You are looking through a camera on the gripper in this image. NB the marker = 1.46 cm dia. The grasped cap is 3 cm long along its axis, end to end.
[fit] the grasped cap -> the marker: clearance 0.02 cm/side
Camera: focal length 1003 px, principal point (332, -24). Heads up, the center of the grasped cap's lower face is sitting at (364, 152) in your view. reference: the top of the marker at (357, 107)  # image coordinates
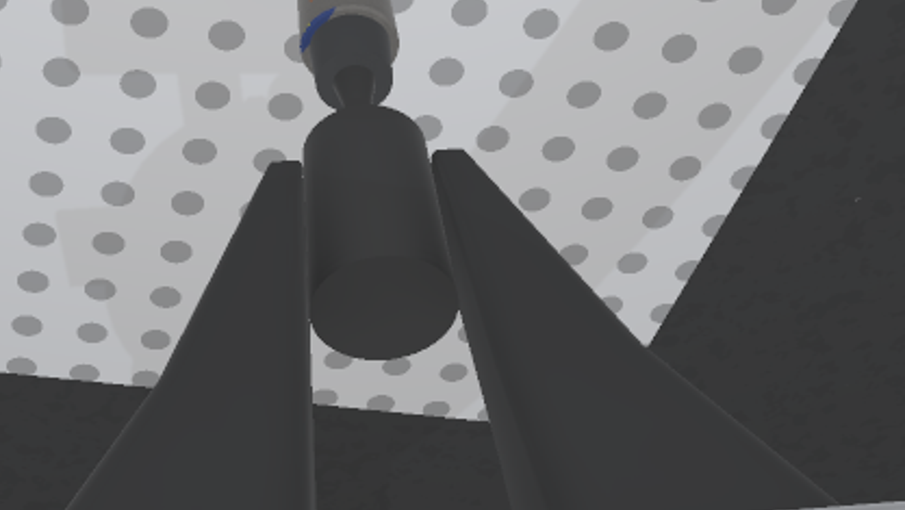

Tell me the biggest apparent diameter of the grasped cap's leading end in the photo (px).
124
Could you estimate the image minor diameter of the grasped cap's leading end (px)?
96
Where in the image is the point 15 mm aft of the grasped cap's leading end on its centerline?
(373, 224)
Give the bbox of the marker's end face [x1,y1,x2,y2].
[344, 96, 371, 117]
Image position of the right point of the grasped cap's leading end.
(426, 145)
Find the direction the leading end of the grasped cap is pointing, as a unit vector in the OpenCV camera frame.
[-0.05, -0.50, 0.86]
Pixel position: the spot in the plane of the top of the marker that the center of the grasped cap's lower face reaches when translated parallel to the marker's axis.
(356, 95)
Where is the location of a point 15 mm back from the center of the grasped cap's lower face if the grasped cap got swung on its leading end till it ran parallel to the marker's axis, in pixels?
(374, 225)
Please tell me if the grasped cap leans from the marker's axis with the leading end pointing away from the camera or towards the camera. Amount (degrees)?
1.3 degrees away
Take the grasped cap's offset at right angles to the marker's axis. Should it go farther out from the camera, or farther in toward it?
Farther out from the camera, 2.3 mm.
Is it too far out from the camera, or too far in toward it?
Too far in toward the camera, 2.3 mm.
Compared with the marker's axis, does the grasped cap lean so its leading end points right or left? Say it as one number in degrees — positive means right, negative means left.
0.3
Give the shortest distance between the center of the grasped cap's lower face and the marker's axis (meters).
0.0023
